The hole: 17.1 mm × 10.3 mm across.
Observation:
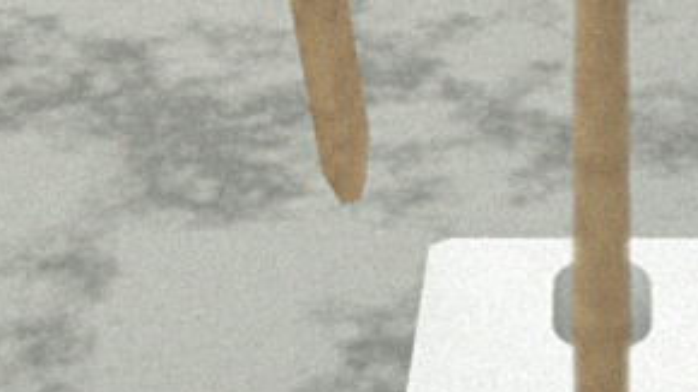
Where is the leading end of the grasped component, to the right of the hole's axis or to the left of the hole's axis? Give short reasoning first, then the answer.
Leading end at (352, 187), hole at (602, 302)
Gap along the axis ≈ 1.9 mm
Pushed straight in, it lands at (354, 203)
Its miss has a component of 239.8 px to the left
Scale that way ≈ 9.53 px/mm
Offset = 239.8 / 9.53 = 25.2 mm
So: left

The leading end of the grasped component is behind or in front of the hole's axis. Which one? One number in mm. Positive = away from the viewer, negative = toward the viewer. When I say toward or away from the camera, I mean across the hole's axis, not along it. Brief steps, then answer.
Leading end at (352, 187), hole at (602, 302)
Gap along the axis ≈ 1.9 mm
Pushed straight in, it lands at (354, 203)
Its miss has a component of 112.3 px away from the viewer
Scale that way ≈ 5.12 px/mm
Offset = 112.3 / 5.12 = 21.9 mm
So: 21.9

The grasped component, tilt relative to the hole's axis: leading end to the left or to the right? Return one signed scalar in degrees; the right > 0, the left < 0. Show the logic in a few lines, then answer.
Leading end at (352, 187)
10 mm back along its center line: (337, 100)
If it were straight, that would be at (340, 100)
The difference has a component of 3.6 px to the left
At about 9.69 px/mm, that's 3.6 / 9.69 = 0.4 mm
Its back end leans asin(0.4 / 10) = 2° that way, so its leading end points to the right
So: 2
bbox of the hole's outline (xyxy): [550, 256, 653, 352]
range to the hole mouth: 15.3 cm
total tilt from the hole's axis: 2 deg
